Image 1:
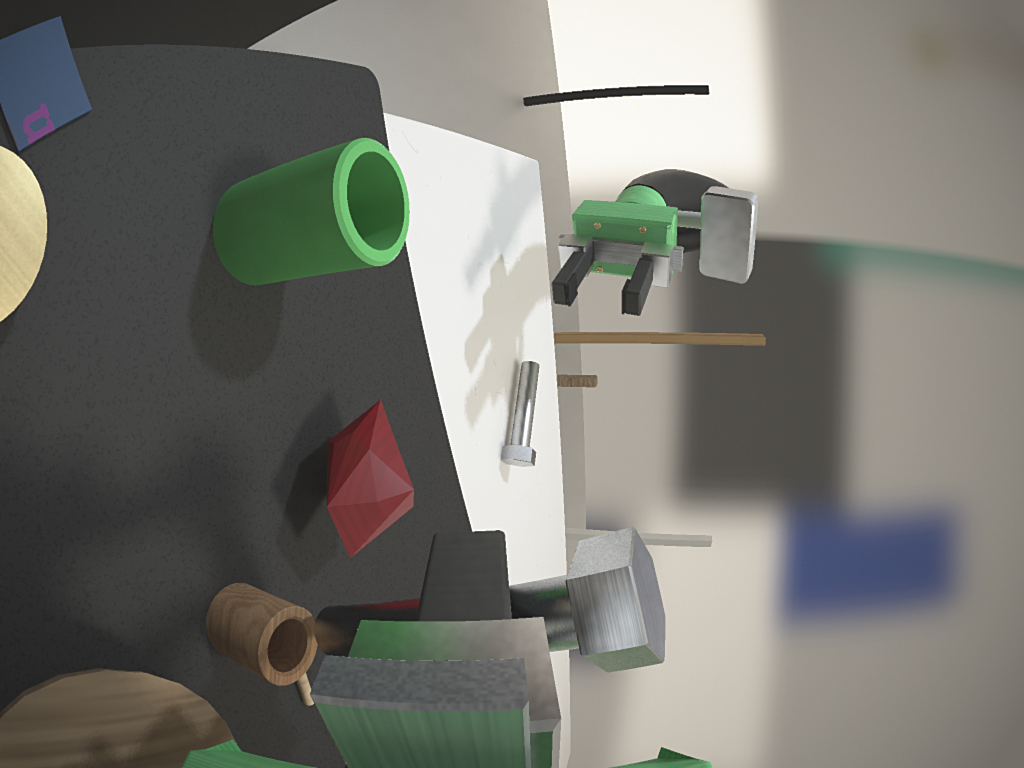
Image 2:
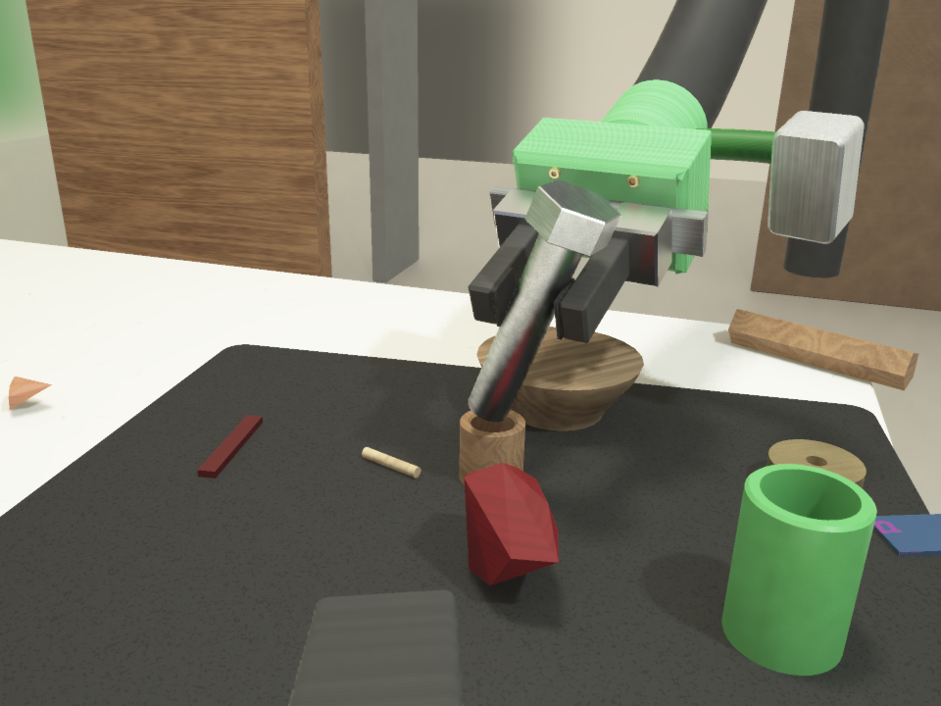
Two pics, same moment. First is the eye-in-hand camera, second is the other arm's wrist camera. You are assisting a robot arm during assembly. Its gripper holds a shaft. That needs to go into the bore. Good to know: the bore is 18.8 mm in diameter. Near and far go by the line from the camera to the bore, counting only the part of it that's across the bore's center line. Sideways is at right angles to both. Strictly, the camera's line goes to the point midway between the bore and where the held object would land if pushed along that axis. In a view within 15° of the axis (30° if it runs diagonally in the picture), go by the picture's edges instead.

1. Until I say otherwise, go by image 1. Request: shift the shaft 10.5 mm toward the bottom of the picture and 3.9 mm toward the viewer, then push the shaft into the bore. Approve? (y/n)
No. Swing the shaft's rear end 12.9° toward the bottom of the picture and 16.8° away from the viewer, pivoting on its tip. Then make that move, and slide it straight in.
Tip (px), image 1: (335, 631)
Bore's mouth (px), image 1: (290, 647)
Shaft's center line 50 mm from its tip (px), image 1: (469, 625)
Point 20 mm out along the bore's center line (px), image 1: (340, 668)
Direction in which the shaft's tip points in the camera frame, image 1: [-0.88, 0.34, 0.34]
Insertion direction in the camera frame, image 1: [-0.95, -0.02, 0.30]
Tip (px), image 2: (488, 407)
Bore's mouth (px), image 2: (492, 420)
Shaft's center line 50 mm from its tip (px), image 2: (532, 307)
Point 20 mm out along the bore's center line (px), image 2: (494, 377)
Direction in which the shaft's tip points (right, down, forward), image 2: [-0.32, 0.79, 0.52]
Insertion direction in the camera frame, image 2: [-0.02, 0.93, 0.38]
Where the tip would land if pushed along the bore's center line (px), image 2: (487, 432)
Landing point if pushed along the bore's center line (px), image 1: (308, 621)
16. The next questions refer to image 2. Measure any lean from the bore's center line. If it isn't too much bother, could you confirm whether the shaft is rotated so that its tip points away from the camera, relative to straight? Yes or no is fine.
Yes
